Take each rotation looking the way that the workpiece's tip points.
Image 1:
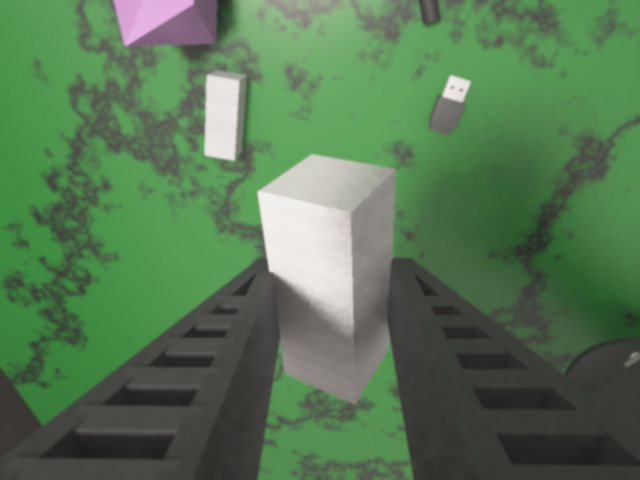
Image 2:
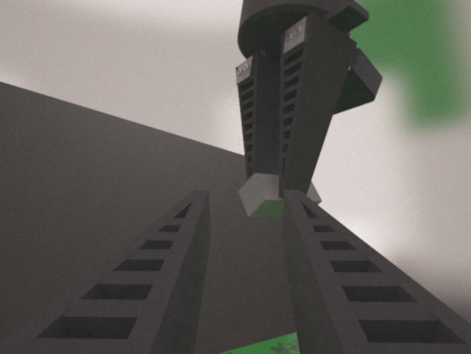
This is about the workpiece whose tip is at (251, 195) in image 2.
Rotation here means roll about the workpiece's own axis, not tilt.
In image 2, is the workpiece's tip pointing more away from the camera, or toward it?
Toward

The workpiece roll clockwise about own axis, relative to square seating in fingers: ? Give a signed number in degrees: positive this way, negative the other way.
29

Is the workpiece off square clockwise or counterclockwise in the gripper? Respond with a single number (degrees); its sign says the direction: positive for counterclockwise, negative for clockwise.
-29
